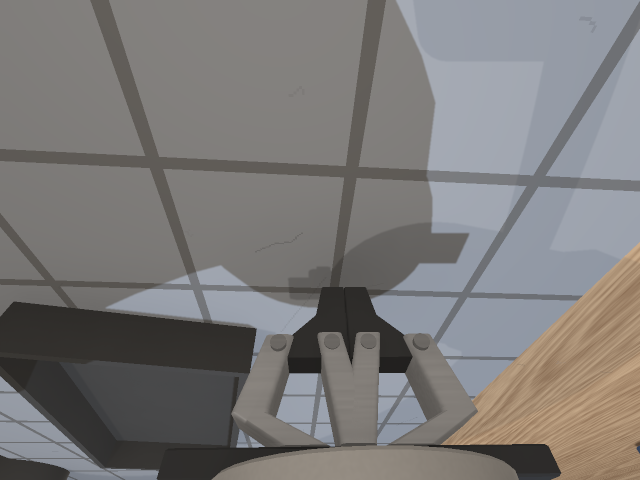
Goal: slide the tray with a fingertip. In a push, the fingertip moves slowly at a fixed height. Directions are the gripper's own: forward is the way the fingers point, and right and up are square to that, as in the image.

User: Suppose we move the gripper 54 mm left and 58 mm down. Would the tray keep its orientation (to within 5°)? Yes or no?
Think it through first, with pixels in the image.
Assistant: The push goes from (343, 296) to (222, 370).
In the image, it goes mostly left.
The center of mass is at (162, 407). Projected to the push's height, it's at (159, 414).
The push's line passes through the center of mass.
Pushing left, through the center of mass, slides it with almost no turn.
Answer: Yes
